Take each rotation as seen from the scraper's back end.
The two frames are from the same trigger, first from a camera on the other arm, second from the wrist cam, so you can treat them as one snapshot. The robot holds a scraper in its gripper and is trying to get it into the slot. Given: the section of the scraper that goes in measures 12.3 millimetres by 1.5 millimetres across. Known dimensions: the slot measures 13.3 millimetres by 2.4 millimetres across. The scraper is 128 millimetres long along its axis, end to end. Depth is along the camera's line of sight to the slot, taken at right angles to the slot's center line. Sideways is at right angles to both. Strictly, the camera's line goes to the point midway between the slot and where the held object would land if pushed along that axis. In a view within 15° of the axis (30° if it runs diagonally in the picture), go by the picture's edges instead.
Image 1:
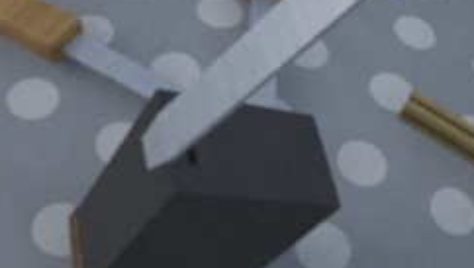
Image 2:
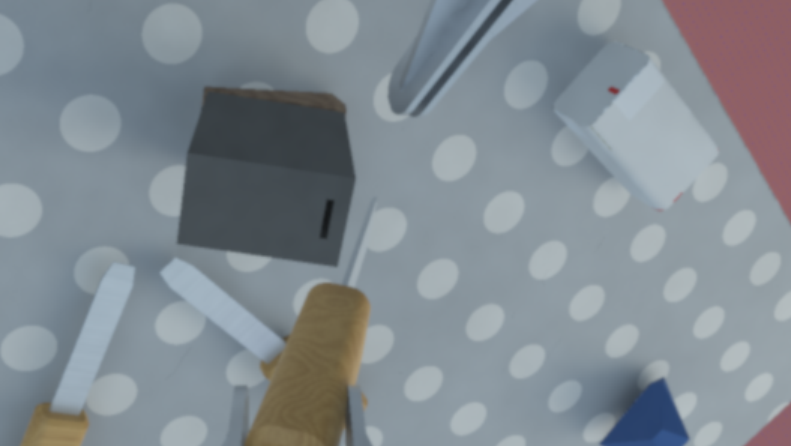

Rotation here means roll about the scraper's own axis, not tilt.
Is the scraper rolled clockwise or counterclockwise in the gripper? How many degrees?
7° clockwise

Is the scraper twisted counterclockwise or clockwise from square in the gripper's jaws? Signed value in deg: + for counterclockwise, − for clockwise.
-7
